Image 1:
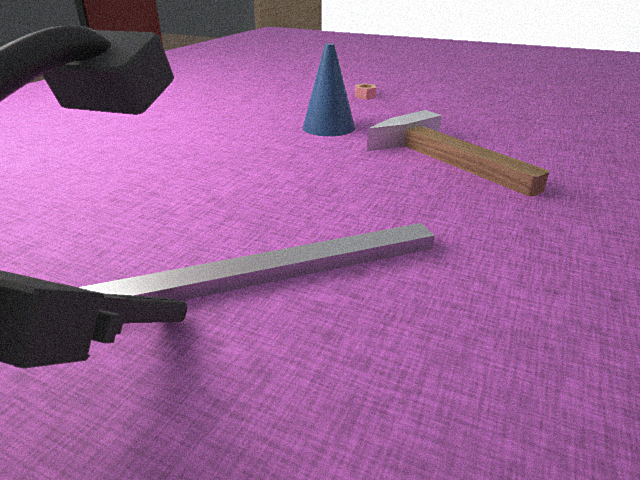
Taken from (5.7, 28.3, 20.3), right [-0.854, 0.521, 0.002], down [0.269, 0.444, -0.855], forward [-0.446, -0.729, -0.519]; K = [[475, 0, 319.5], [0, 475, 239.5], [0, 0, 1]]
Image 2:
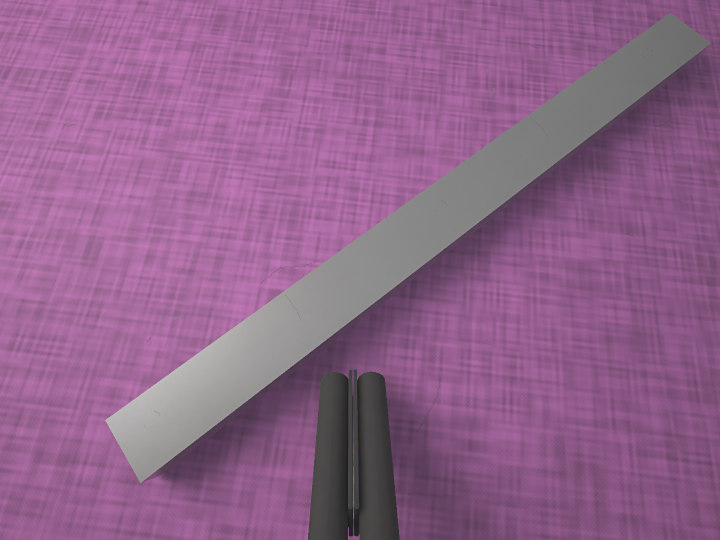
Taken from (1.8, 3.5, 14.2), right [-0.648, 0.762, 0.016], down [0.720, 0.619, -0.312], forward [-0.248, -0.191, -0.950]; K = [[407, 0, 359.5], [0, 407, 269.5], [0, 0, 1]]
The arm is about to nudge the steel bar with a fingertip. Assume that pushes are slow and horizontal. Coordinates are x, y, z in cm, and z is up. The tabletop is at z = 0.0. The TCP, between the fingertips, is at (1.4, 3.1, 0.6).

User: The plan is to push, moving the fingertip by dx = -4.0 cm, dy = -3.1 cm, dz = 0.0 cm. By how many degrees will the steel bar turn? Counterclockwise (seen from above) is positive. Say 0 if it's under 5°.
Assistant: -12

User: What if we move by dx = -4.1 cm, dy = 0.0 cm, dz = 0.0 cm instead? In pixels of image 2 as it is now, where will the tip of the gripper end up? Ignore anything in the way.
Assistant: (430, 290)
